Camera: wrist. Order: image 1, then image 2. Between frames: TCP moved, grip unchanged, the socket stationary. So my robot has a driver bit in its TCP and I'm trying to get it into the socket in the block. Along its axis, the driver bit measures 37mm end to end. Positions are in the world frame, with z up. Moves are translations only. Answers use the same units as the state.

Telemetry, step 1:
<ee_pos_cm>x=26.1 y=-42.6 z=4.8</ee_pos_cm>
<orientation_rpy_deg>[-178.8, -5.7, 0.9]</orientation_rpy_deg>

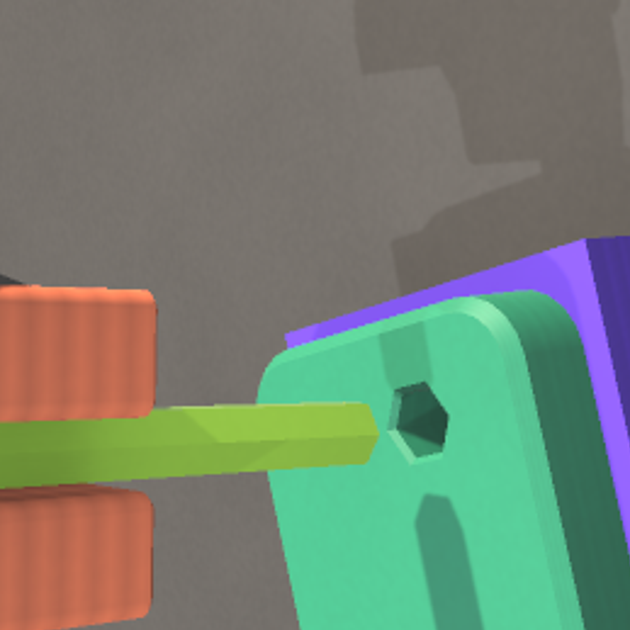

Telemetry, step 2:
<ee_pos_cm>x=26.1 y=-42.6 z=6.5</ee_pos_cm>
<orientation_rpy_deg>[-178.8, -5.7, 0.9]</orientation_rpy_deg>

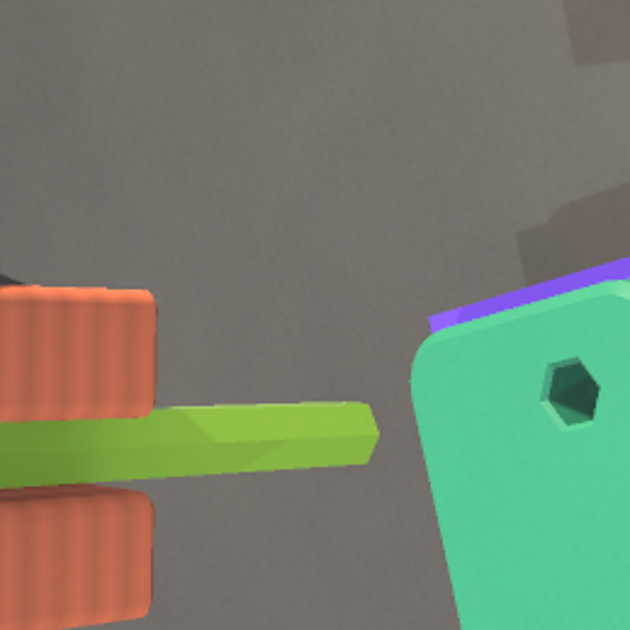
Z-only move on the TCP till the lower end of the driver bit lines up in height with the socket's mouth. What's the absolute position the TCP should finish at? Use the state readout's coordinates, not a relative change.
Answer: x=26.1 y=-42.6 z=4.2
